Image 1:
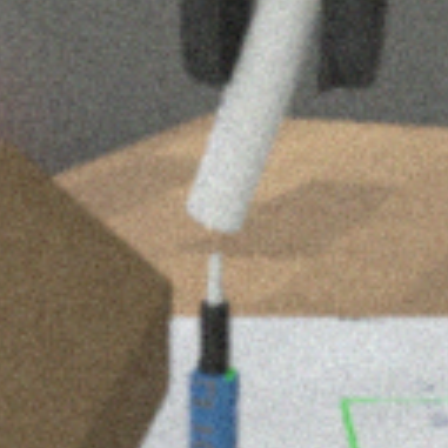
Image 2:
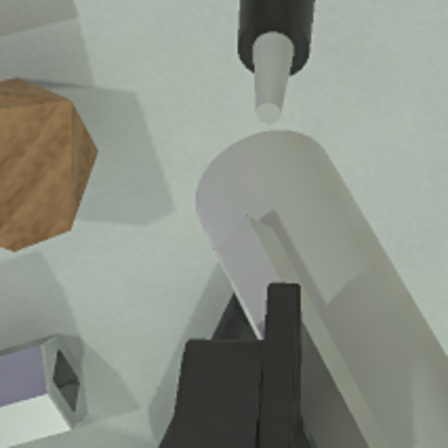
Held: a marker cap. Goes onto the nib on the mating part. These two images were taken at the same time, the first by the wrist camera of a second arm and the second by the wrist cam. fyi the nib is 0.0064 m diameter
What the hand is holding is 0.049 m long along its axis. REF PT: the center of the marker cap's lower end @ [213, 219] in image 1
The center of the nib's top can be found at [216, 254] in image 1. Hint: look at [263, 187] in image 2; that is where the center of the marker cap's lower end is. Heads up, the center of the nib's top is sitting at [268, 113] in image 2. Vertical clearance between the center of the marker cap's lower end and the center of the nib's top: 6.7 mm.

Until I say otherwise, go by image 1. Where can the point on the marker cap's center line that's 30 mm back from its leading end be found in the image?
[274, 52]
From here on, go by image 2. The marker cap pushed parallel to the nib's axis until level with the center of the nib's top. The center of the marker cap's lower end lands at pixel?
[267, 134]
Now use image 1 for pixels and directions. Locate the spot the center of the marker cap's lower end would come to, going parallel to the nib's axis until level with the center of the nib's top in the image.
[212, 256]
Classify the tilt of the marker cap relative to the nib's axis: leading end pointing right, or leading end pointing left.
Left
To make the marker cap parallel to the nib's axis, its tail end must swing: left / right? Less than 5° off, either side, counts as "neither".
Left
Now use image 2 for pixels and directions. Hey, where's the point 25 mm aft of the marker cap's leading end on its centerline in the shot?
[382, 405]
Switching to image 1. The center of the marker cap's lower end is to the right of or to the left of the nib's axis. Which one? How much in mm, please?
Left, 0.7 mm
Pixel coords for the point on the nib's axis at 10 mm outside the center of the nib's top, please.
[216, 198]
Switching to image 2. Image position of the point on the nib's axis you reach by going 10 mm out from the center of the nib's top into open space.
[262, 193]
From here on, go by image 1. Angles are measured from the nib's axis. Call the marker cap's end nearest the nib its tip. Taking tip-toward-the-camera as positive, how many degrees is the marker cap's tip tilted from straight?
-6.7 degrees
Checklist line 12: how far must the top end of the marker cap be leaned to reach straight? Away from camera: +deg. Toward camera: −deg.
6.7°
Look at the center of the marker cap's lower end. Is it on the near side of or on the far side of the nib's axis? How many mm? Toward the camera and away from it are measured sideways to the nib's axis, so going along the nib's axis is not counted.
Near side, 1.8 mm
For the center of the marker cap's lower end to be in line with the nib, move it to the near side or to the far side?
Far side
